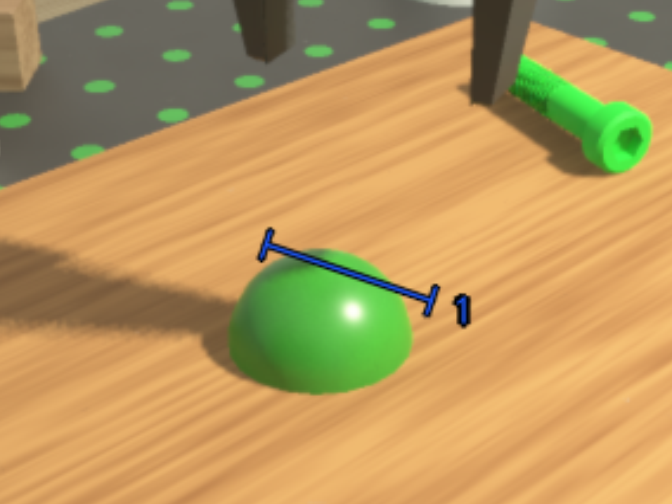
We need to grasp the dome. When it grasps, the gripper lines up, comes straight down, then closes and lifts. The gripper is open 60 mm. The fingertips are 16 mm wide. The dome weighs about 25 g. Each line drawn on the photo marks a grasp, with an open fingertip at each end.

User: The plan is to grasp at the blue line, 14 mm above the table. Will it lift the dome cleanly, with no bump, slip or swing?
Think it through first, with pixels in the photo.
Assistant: Open fingertips: (265, 244) and (431, 300)
Way in: clear.
The fingers overlap it by 12 mm from their tips.
They meet a corner or a slope.
That's too steep for friction to hold.
Answer: No
